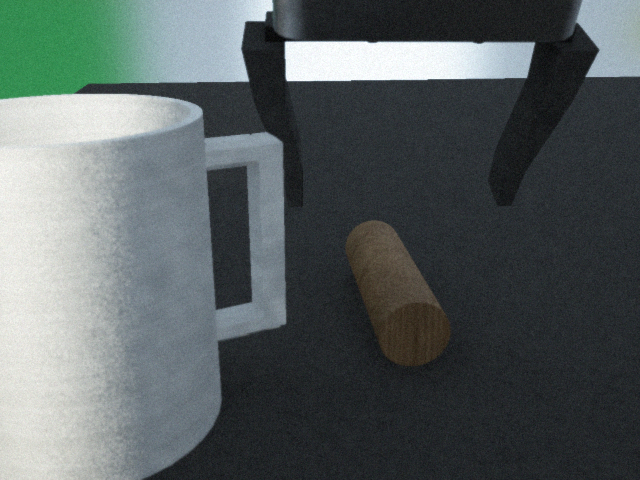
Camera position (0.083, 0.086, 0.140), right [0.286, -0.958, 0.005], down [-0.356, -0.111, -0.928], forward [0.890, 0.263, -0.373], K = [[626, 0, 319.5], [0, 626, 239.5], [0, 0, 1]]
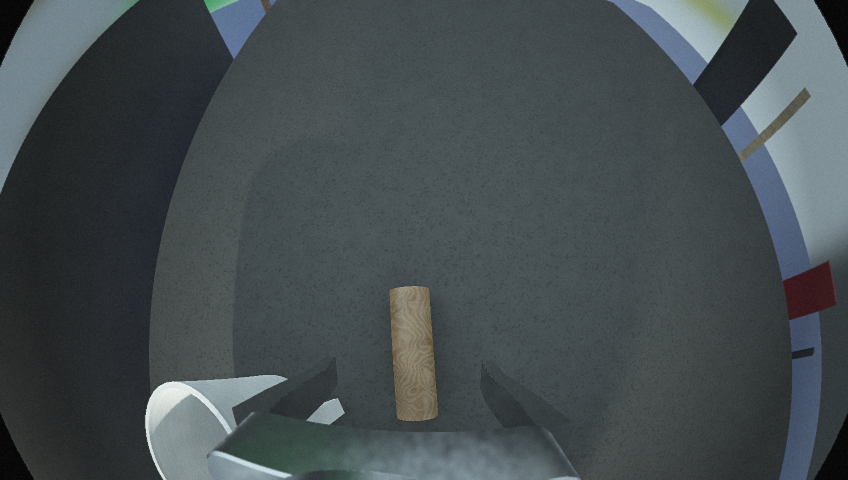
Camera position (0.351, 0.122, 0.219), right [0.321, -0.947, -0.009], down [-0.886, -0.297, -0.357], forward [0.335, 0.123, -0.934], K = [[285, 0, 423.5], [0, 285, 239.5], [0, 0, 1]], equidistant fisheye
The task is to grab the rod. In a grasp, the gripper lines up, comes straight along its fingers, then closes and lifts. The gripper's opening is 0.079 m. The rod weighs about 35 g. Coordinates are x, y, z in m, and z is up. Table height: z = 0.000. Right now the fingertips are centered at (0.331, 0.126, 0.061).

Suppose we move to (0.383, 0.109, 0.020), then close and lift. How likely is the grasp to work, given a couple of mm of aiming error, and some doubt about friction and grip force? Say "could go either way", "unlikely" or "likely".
unlikely

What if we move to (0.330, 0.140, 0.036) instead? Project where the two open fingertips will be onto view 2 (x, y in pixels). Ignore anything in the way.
(328, 361) and (451, 367)

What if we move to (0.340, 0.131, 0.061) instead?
(334, 352) and (477, 356)

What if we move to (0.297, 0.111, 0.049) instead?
(347, 428) and (481, 431)

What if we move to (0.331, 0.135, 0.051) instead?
(327, 363) and (462, 368)

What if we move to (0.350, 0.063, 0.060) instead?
(456, 379) and (585, 366)

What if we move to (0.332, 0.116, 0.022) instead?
(367, 370) and (483, 371)

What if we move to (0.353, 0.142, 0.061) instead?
(324, 325) and (464, 329)

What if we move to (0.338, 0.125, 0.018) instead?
(360, 358) and (473, 360)
